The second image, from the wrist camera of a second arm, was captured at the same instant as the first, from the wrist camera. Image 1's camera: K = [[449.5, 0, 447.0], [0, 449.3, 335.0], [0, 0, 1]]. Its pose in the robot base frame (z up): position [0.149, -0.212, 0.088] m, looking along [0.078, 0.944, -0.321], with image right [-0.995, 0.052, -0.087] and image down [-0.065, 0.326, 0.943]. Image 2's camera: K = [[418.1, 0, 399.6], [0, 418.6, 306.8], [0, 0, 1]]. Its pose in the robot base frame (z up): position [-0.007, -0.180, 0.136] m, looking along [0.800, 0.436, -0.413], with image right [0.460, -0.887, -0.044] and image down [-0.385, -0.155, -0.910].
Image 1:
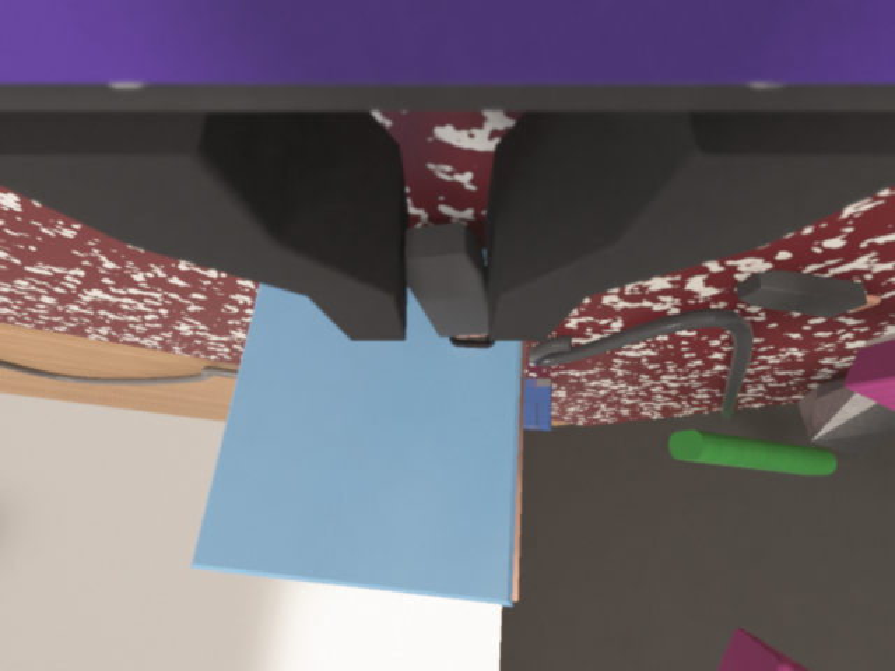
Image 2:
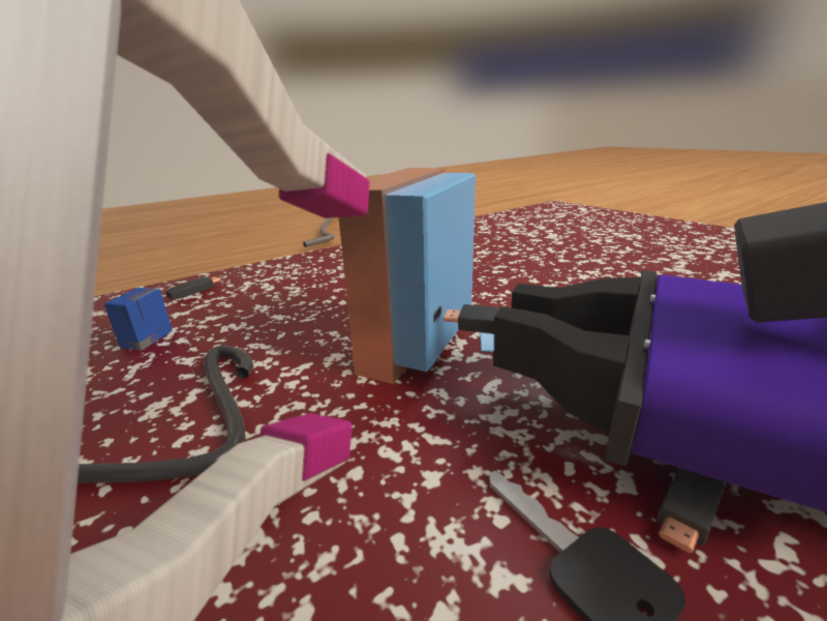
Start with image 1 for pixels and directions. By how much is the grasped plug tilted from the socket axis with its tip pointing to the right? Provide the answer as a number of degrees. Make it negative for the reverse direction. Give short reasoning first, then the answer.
Tip at [471, 332]
30 mm back along its center line: [446, 270]
If it were straight, that would be at [465, 270]
The difference has a component of 18.4 px to the left
At about 6.15 px/mm, that's 18.4 / 6.15 = 3.0 mm
Its tail end leans asin(3.0 / 30) = 6° that way, so its tip points to the right
So: 6

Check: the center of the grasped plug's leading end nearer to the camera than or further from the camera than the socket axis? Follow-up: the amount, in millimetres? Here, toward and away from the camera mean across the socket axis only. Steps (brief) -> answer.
Image 1: tip at [471, 332], socket at [472, 337]
Image 2: tip at [445, 315], socket at [437, 314]
Let g be the gap along the axis, d the offset away from image 1's camera, and s the offset to the right in image 1
s ≈ -0.2 mm
In image 1 it looks 1.2 mm out along the axis: 0.33 g + 0.95 d = 1.2
In image 2 it looks 3.6 mm out along the axis: 0.95 g + 0.19 d - 0.26 s = 3.6
Solving: g = 3.7 mm, d = 0.0 mm
So: 0.0 mm

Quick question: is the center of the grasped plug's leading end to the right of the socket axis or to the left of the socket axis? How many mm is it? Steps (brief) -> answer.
Tip at [471, 332], socket at [472, 337]
Gap along the axis ≈ 3.8 mm
Pushed straight in, it lands at [471, 337]
Its miss has a component of 0.8 px to the left
Scale that way ≈ 4.3 px/mm
Offset = 0.8 / 4.3 = 0.2 mm
So: Left, 0.2 mm
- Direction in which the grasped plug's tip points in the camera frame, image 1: [0.18, 0.33, 0.93]
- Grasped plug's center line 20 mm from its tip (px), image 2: [490, 320]
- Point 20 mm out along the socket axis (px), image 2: [480, 321]
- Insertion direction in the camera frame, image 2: [-0.90, -0.14, 0.41]
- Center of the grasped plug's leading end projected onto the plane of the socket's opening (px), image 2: [437, 313]
